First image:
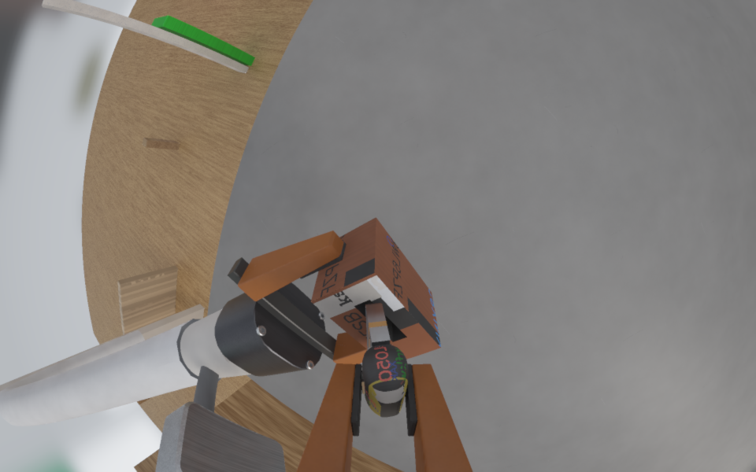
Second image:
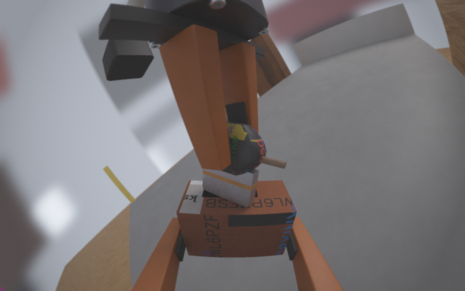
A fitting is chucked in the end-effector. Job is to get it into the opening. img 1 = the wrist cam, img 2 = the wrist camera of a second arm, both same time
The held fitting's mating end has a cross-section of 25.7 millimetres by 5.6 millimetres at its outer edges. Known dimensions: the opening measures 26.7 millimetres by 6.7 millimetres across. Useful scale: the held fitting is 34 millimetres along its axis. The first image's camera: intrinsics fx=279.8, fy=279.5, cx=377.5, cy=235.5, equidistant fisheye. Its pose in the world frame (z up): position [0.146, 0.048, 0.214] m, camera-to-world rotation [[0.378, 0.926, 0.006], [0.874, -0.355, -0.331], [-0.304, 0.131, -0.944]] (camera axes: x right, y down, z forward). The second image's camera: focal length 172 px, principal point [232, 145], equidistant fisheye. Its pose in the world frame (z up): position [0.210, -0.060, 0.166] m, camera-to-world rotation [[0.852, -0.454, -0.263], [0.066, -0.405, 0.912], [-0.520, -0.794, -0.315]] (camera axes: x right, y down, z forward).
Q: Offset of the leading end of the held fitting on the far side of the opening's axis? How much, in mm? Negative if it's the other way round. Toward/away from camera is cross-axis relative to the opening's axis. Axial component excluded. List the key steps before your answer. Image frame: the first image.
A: The first image: leading end at [373, 325], opening at [382, 323]
The second image: leading end at [226, 196], opening at [229, 193]
Let g be the gap along the axis, d the offset away from the first image's camera, and s the offset to the right in the first image
s ≈ -3.3 mm
In the first image it looks 0.8 mm out along the axis: 0.79 g + 0.61 d + 0.01 s = 0.8
In the second image it looks -1.2 mm out along the axis: 0.81 g - 0.33 d + 0.49 s = -1.2
Solving: g = 0.7 mm, d = 0.5 mm
=> +0.5
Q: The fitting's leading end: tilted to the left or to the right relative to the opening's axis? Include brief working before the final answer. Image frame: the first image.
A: Leading end at [373, 325]
30 mm back along its center line: [387, 398]
If it were straight, that would be at [371, 399]
The difference has a component of 16.3 px to the right
At about 3.28 px/mm, that's 16.3 / 3.28 = 5.0 mm
Its rear end leans asin(5.0 / 30) = 10° that way, so its leading end points to the left
=> Left
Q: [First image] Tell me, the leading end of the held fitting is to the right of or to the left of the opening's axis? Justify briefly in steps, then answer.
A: Leading end at [373, 325], opening at [382, 323]
Gap along the axis ≈ 0.7 mm
Pushed straight in, it lands at [373, 323]
Its miss has a component of 8.9 px to the left
Scale that way ≈ 2.7 px/mm
Offset = 8.9 / 2.7 = 3.3 mm
=> Left
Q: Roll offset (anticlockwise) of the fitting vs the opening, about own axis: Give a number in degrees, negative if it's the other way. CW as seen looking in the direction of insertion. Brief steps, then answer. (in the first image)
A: Across its leading end, its midline runs from [366, 325] to [380, 324]
Matched to the opening, that would run from [367, 327] to [379, 321]
So it's rolled about 33° clockwise
=> -33
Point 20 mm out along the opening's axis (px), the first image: [382, 370]
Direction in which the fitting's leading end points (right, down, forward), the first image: [-0.16, -0.57, 0.81]
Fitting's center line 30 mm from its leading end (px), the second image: [232, 132]
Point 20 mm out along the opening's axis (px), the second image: [229, 155]
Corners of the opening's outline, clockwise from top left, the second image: [203, 189], [256, 189], [258, 197], [201, 197]
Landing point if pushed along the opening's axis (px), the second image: [226, 197]
